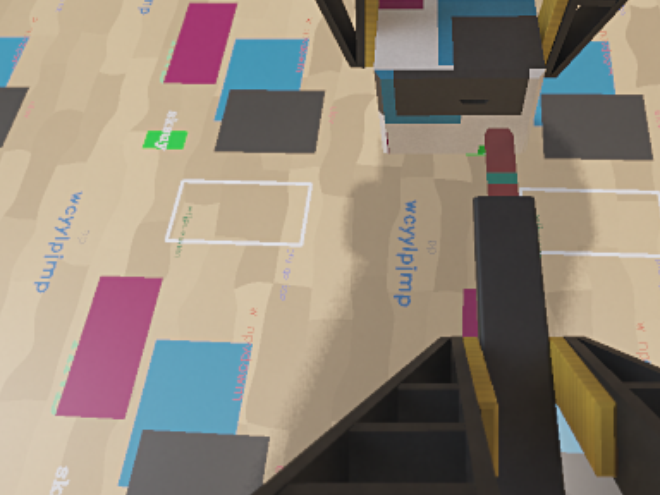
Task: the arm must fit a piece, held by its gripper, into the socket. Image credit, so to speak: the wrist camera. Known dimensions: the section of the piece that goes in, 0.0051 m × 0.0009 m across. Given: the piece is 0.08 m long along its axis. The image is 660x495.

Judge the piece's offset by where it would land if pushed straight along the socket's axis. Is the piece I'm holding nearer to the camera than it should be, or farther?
It's nearer than it should be.
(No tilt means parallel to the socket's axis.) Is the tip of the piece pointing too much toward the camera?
Yes
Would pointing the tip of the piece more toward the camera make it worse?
Yes
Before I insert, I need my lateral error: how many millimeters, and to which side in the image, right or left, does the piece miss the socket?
4.0 mm, right
